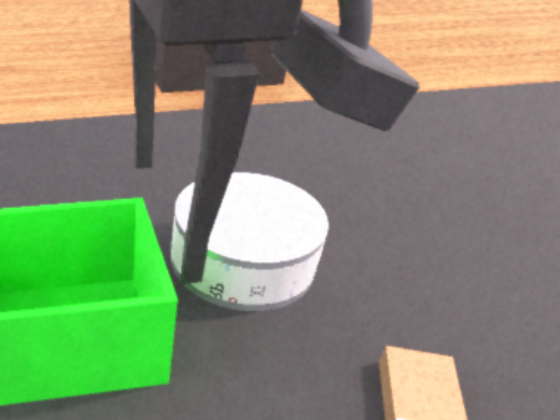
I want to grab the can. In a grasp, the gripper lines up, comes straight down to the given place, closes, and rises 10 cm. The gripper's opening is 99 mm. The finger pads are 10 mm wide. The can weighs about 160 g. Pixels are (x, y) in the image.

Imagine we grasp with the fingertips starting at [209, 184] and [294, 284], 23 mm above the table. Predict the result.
It's held firmly, and lifts cleanly.
